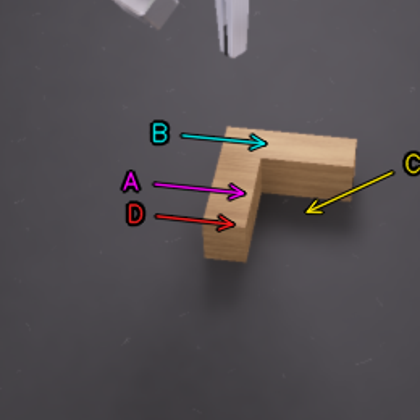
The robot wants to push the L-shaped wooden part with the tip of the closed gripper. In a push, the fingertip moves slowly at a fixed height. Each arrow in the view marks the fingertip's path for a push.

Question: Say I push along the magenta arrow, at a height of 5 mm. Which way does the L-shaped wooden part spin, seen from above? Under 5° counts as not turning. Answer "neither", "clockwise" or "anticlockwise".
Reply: neither
